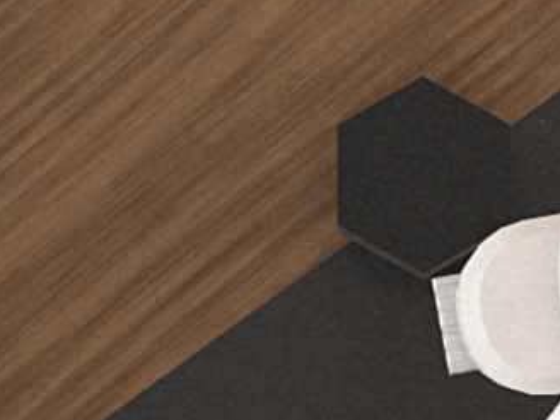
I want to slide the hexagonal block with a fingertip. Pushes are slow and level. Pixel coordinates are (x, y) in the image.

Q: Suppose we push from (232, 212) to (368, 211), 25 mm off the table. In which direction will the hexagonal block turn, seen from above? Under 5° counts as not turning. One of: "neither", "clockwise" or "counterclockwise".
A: counterclockwise
